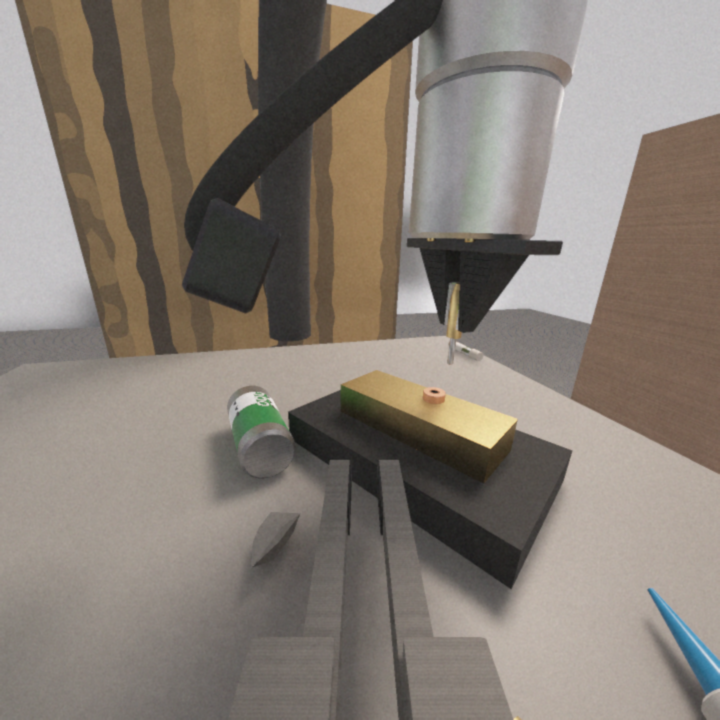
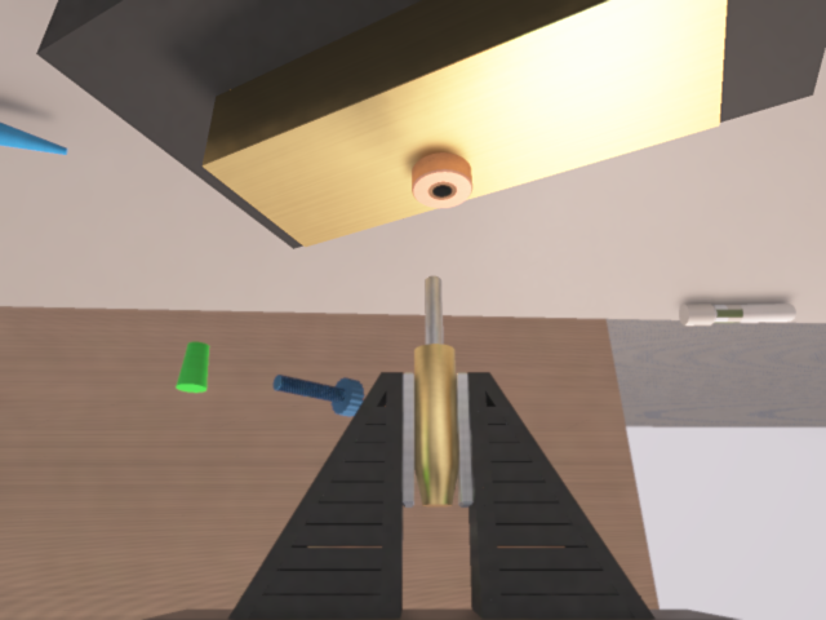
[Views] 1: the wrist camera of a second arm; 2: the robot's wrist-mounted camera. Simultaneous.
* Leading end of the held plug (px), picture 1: (449, 364)
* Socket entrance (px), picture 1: (434, 391)
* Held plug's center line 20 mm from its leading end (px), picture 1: (454, 333)
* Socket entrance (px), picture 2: (442, 191)
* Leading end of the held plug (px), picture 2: (433, 278)
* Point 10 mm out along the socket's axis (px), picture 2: (444, 226)
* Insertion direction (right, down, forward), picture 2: [-0.01, -0.91, 0.42]
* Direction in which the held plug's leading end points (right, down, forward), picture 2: [0.00, -0.91, 0.42]
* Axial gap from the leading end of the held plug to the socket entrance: 19.2 mm
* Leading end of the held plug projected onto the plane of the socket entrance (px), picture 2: (430, 210)
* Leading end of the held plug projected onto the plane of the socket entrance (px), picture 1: (446, 391)
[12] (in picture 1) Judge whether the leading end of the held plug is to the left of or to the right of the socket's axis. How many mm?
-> 7.5 mm right
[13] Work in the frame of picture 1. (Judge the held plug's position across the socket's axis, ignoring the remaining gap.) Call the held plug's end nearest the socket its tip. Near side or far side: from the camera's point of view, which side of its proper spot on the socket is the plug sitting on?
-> Far side
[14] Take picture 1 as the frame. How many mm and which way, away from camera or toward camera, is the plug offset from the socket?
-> 2.6 mm away from the camera.
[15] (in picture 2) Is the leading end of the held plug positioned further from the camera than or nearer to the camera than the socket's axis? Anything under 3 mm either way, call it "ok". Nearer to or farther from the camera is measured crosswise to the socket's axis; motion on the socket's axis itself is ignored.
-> Further
